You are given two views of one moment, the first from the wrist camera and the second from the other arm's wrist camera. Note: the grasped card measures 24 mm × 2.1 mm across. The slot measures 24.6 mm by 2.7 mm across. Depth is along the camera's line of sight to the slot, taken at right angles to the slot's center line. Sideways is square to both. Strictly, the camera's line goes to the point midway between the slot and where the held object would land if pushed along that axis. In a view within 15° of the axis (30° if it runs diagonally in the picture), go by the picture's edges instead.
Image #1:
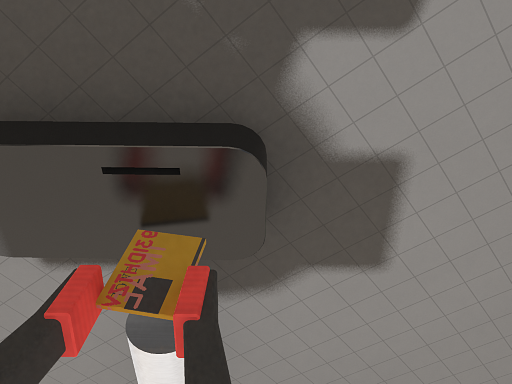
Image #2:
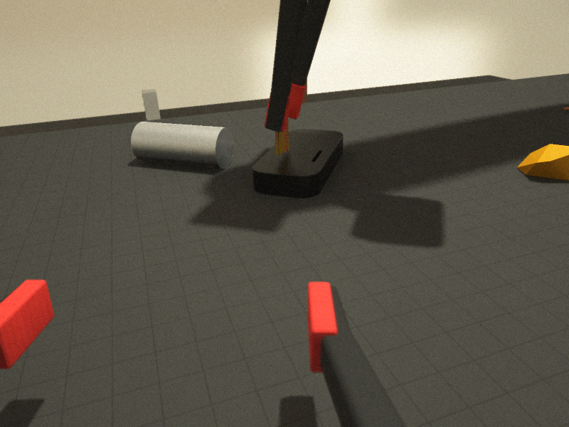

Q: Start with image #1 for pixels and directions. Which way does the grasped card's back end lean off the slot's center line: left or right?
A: Left
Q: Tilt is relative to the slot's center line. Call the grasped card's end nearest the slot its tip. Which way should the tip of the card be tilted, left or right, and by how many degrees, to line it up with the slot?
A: Left, 9 degrees
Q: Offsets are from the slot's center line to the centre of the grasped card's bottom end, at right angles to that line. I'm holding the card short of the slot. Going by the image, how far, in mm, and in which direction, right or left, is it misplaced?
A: 15.7 mm, right
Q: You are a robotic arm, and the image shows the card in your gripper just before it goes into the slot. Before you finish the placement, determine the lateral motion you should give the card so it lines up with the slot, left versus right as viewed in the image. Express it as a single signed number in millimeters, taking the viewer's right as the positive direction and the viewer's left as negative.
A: -15.7 mm
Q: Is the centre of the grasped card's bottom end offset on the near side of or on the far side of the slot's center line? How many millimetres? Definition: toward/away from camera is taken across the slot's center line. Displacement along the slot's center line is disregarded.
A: Far side, 19.4 mm
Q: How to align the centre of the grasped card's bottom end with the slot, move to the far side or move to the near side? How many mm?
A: Near side, 19.4 mm
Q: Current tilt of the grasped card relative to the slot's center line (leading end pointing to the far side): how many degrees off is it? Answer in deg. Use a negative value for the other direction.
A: -6
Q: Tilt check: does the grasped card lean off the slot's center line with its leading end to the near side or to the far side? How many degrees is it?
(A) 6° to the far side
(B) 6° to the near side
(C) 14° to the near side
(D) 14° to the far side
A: B
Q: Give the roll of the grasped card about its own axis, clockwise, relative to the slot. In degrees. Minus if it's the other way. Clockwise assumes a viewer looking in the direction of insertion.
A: 0
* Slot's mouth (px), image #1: [141, 171]
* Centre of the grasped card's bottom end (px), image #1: [172, 235]
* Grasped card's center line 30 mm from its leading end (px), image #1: [137, 307]
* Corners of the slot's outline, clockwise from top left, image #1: [101, 167], [179, 168], [180, 175], [103, 174]
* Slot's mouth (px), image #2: [317, 156]
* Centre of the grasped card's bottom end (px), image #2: [282, 152]
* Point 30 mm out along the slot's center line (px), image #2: [317, 114]
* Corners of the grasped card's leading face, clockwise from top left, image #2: [275, 154], [285, 149], [288, 150], [278, 155]
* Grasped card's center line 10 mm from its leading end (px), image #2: [282, 138]
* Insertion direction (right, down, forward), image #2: [0.03, 0.89, 0.45]
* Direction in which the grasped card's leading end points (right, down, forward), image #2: [0.01, 0.96, 0.29]
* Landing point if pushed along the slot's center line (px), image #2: [282, 157]
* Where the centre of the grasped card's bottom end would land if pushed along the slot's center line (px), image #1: [173, 229]
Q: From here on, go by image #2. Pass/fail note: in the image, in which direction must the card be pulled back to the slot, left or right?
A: Right
